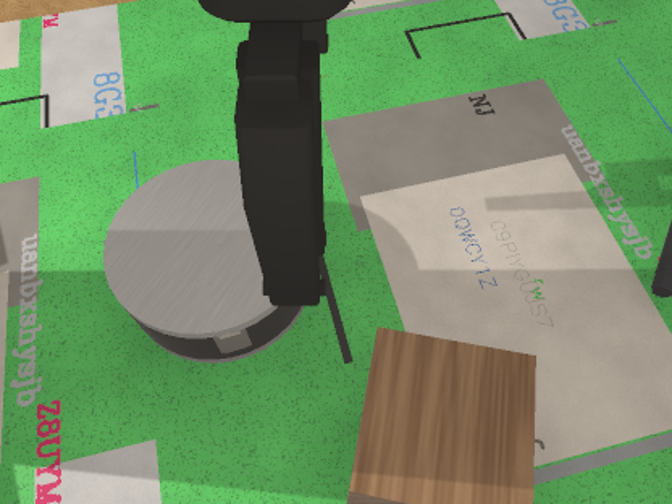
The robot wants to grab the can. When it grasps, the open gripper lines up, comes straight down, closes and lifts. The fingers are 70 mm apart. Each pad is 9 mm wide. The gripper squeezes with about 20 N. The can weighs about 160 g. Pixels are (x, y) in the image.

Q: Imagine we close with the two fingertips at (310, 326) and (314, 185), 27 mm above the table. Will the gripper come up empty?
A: Yes
